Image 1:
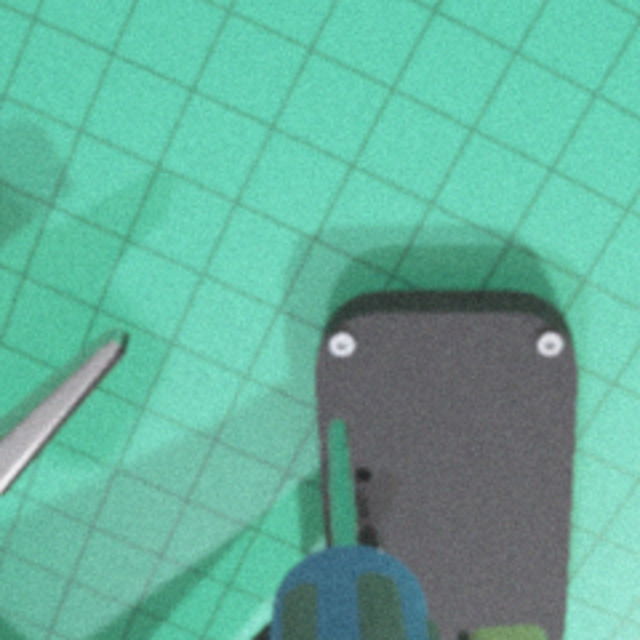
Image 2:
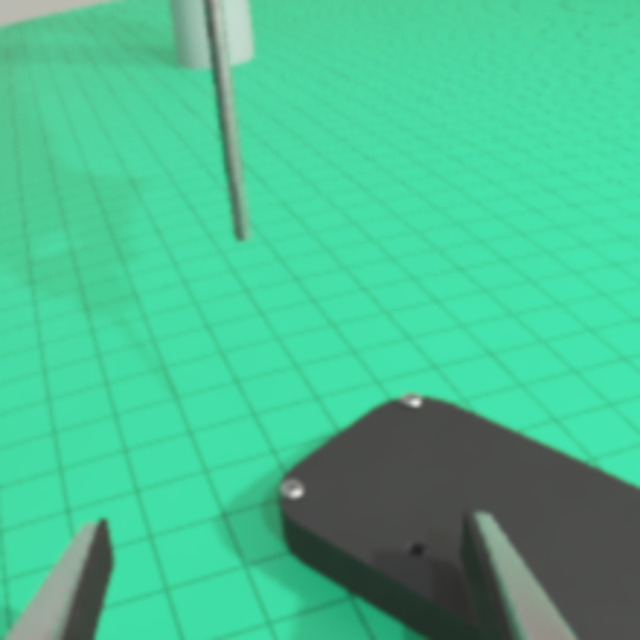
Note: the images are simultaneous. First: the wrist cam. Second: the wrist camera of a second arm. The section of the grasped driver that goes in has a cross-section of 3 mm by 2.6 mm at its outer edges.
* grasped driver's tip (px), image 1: (338, 428)
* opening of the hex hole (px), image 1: (363, 475)
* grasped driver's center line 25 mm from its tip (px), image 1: (342, 501)
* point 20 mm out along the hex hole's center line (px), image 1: (355, 534)
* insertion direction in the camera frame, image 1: [-0.01, -0.51, 0.86]
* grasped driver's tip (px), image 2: (242, 240)
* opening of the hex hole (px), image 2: (415, 548)
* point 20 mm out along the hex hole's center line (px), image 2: (416, 458)
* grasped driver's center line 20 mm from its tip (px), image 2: (227, 121)
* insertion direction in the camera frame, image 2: [0.08, 0.73, 0.68]
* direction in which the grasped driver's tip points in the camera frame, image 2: [0.09, 0.83, 0.54]
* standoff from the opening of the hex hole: 48 mm
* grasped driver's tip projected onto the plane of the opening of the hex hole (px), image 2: (273, 464)
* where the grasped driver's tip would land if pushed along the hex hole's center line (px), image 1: (362, 296)
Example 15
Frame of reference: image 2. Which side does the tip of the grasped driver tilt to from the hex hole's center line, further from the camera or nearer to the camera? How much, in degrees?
10° nearer
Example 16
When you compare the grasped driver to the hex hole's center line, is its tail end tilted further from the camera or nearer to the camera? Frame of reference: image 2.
further
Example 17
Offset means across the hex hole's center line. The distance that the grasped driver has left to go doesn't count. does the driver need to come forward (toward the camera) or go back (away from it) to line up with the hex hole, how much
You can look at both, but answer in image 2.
forward, 26 mm
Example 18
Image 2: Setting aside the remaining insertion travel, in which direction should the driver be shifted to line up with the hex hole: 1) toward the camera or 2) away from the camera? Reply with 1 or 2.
1
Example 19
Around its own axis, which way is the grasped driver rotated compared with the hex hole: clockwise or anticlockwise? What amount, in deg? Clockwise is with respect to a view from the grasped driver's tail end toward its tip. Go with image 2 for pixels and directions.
Unclear from this view: probably between 5° clockwise and 37° anticlockwise. A closer look or another angle would help.
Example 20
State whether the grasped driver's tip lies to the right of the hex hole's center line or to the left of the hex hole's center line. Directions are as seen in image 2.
left
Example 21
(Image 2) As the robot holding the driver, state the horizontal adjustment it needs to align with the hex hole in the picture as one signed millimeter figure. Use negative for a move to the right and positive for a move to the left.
-25 mm
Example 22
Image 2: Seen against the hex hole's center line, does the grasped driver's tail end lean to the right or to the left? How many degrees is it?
1° left
